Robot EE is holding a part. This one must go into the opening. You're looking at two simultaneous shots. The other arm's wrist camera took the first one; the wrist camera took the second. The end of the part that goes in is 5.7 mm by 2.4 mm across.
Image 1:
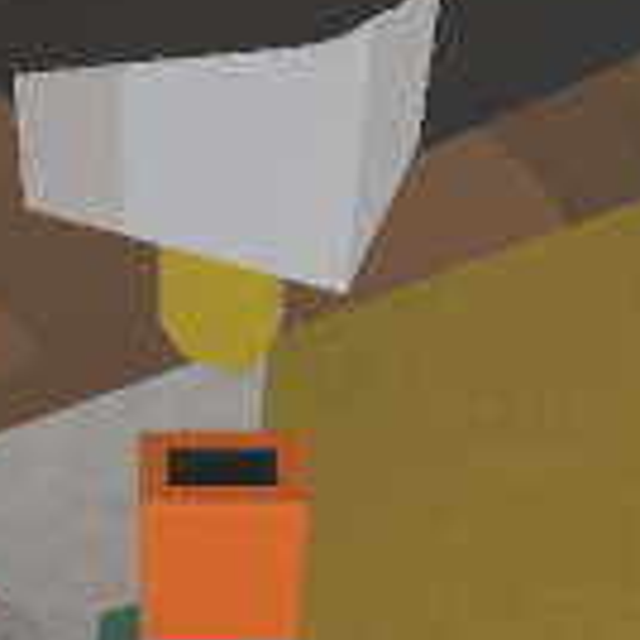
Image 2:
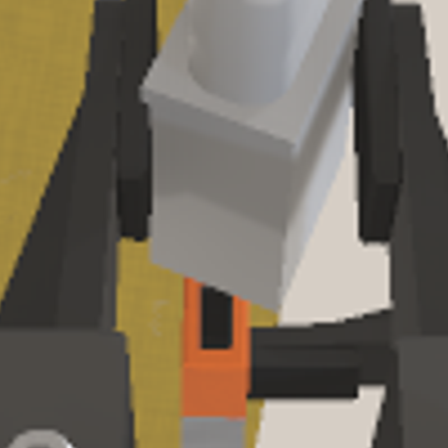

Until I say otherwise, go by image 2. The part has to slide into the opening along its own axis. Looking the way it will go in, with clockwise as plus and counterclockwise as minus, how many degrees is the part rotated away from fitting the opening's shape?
+22°
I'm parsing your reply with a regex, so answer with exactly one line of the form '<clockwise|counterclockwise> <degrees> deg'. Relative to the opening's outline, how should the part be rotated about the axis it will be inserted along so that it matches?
counterclockwise 22 deg
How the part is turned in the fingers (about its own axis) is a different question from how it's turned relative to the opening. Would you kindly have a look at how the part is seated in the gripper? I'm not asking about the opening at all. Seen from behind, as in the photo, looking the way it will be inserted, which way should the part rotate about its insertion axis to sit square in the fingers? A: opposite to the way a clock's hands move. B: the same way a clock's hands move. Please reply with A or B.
A
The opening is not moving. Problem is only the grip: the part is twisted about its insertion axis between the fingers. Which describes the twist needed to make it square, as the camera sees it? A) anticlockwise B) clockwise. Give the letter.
A
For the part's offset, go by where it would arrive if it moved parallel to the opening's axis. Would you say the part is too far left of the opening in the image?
No
